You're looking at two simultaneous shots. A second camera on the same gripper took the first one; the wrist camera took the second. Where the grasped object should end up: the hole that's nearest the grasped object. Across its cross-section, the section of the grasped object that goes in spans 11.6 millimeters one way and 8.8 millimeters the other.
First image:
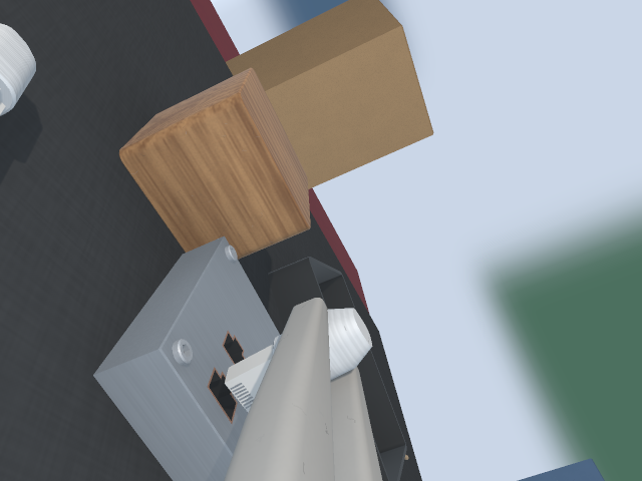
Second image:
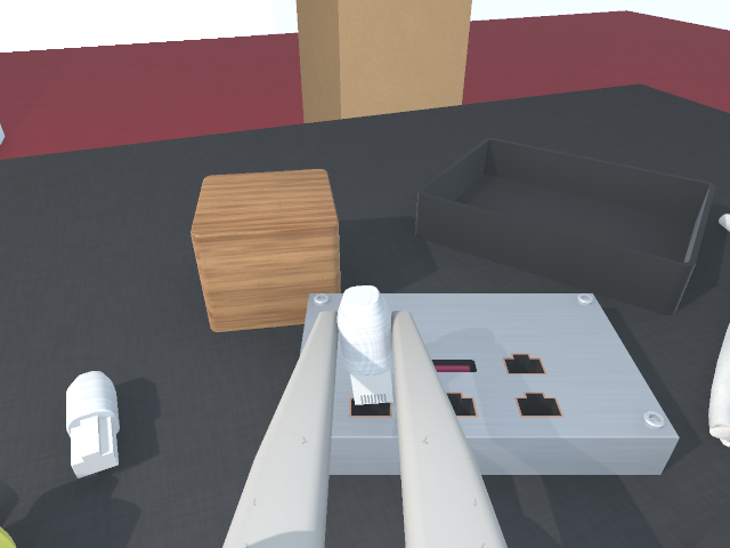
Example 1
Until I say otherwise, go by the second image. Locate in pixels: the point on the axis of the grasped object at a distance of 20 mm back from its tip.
(367, 345)

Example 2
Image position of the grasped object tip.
(374, 396)

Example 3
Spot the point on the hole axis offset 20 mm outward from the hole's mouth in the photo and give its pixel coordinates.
(371, 359)

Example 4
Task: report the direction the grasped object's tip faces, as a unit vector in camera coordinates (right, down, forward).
[0.11, 0.85, 0.52]

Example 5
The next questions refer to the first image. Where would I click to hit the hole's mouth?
(222, 395)

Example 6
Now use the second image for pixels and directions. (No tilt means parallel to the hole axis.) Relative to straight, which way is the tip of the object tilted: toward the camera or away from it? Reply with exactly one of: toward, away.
toward

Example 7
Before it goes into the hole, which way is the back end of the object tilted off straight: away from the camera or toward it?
The back end is tilted 2° away from the camera.

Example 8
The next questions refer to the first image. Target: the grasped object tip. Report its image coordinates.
(238, 391)

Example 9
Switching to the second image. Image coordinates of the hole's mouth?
(370, 407)

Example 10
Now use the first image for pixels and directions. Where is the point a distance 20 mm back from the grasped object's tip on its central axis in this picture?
(303, 357)

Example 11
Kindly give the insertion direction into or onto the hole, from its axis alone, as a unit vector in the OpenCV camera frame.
[-0.91, 0.38, 0.16]

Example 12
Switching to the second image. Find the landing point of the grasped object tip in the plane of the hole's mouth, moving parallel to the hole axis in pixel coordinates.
(374, 404)

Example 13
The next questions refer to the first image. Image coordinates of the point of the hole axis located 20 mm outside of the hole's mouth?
(291, 369)

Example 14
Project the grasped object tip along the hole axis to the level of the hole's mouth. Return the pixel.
(225, 395)

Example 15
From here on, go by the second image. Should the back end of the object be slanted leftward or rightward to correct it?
It should be slanted rightward.

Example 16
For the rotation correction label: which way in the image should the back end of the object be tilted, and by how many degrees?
Right, 6°

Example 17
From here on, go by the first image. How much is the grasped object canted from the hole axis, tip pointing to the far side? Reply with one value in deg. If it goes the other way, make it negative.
1
